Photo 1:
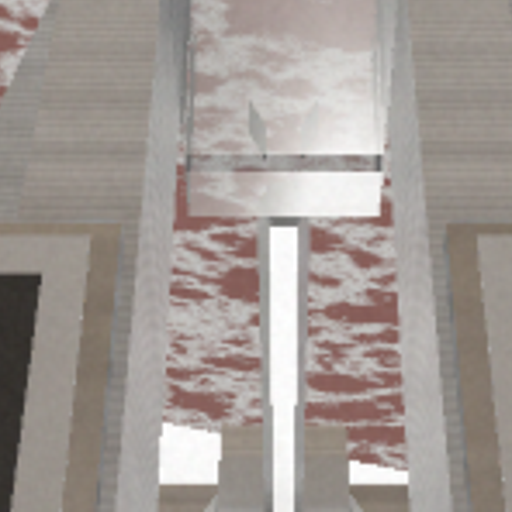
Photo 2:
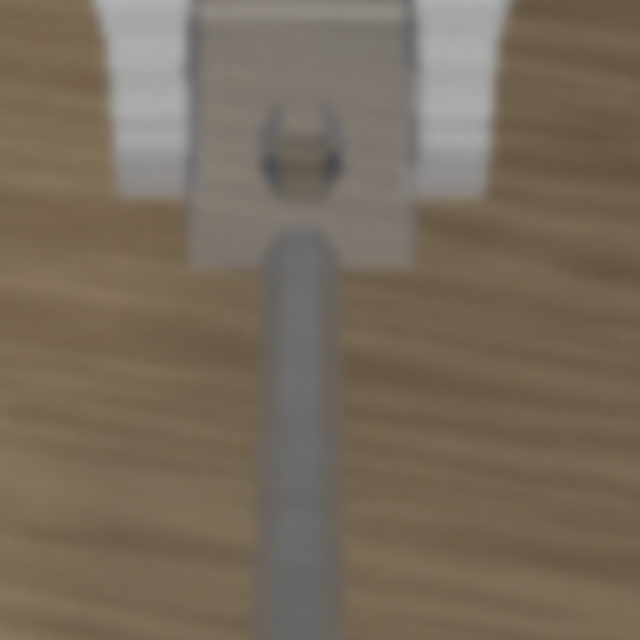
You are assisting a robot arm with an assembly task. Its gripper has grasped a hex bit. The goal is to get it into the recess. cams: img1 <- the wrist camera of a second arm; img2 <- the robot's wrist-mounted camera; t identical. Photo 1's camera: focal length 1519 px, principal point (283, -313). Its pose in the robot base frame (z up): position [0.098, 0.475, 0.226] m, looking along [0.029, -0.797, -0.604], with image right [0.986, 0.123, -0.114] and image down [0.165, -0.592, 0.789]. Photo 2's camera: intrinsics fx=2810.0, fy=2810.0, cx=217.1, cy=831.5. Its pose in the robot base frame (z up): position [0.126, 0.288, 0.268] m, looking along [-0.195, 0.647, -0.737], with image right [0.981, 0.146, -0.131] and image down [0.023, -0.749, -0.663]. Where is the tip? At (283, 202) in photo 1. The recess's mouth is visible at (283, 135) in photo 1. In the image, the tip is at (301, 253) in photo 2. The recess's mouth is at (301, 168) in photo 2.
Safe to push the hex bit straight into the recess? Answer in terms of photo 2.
Yes. It's lined up and straight, so guide it straight in.
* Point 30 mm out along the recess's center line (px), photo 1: (283, 354)
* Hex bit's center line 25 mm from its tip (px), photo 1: (283, 371)
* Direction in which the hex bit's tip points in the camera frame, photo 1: [0.00, -0.72, -0.69]
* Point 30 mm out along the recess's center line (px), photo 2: (299, 544)
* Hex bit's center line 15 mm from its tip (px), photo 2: (299, 441)
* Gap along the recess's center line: 7.9 mm
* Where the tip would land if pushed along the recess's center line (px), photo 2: (301, 168)
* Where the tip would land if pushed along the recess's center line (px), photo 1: (283, 135)
